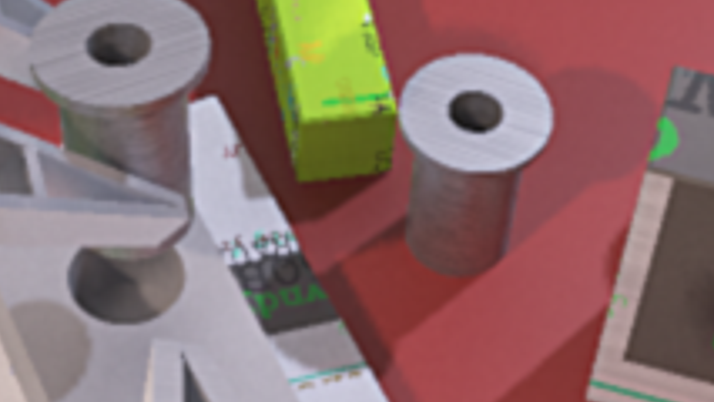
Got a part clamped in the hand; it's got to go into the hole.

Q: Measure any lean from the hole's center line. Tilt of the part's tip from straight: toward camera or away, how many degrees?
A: Toward, 6.9°
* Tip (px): (132, 214)
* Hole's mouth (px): (126, 276)
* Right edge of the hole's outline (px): (185, 272)
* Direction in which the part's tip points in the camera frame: [0.02, 0.72, 0.70]
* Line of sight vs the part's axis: 44.1°
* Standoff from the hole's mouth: 16.3 mm
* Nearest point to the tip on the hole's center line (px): (121, 206)
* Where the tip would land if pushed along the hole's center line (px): (136, 283)
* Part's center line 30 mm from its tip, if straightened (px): (124, 67)
